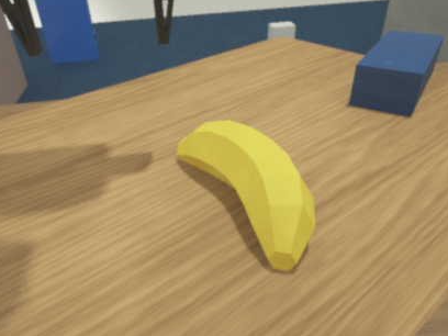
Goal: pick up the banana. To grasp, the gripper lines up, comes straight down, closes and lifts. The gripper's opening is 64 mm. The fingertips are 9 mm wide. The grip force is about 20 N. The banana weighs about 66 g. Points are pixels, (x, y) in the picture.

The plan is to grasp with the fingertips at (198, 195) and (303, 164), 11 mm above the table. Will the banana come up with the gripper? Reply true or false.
true
